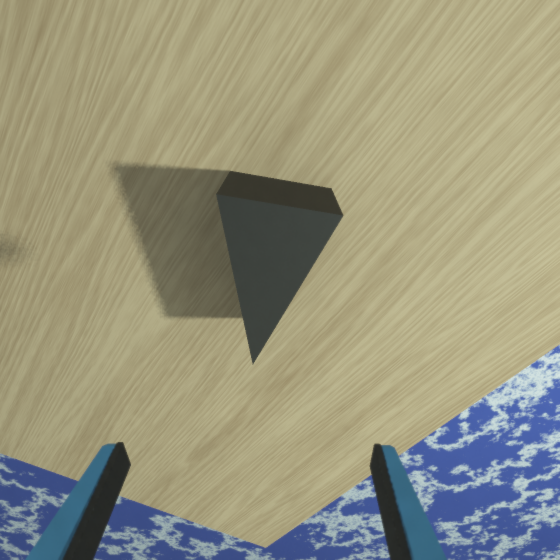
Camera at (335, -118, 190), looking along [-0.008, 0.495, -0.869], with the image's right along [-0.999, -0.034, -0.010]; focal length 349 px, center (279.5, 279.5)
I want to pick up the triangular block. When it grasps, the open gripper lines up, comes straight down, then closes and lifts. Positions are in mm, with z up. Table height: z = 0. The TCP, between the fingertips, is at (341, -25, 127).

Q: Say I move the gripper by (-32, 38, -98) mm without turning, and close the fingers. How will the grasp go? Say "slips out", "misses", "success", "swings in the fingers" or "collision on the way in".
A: collision on the way in
